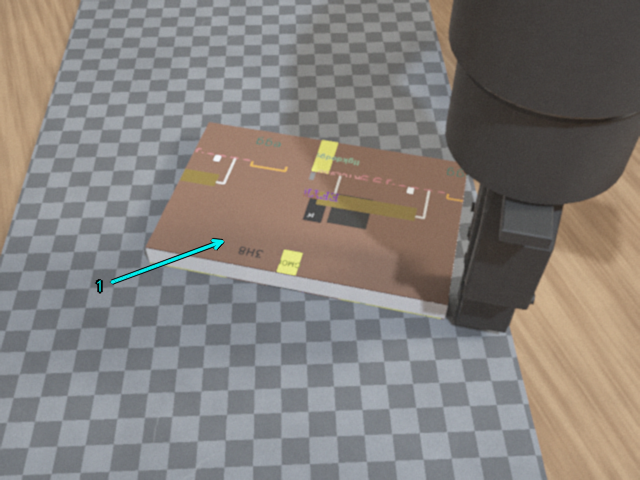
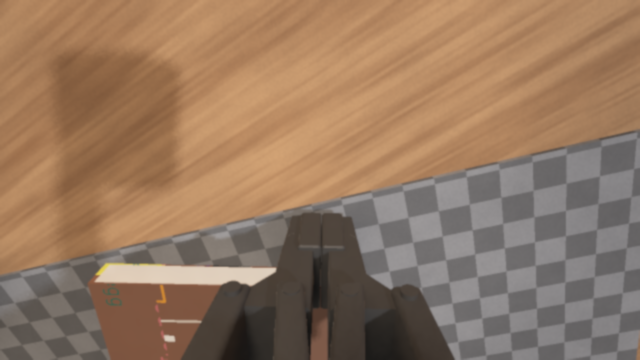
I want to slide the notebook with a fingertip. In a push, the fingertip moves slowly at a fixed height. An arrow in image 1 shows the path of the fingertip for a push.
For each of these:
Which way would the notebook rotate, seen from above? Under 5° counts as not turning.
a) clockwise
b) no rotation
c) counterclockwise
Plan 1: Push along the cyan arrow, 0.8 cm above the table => a
